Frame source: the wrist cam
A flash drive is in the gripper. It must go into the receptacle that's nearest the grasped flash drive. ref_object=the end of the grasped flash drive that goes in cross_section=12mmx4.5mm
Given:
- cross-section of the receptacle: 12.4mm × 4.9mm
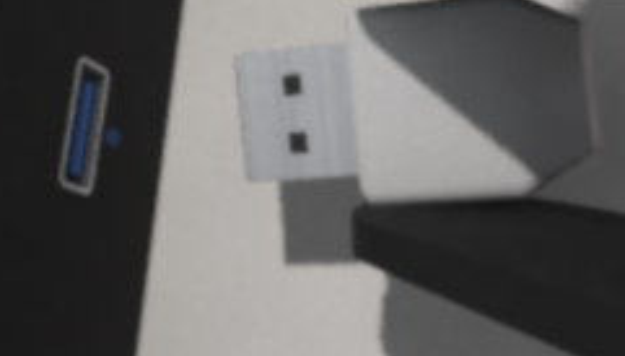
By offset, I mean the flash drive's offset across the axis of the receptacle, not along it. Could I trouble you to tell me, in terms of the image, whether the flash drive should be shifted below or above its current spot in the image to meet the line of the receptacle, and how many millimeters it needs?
Below, 0.6 mm
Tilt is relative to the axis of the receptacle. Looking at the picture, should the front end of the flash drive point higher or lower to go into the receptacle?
higher
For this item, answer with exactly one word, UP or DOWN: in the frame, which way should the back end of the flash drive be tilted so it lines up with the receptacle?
DOWN
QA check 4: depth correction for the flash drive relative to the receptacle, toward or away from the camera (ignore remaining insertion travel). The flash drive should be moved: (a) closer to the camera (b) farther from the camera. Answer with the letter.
b
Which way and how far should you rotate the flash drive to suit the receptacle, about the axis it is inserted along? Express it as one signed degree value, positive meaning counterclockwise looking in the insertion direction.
-20°
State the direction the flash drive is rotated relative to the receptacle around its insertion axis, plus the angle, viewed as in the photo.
counterclockwise, 20°
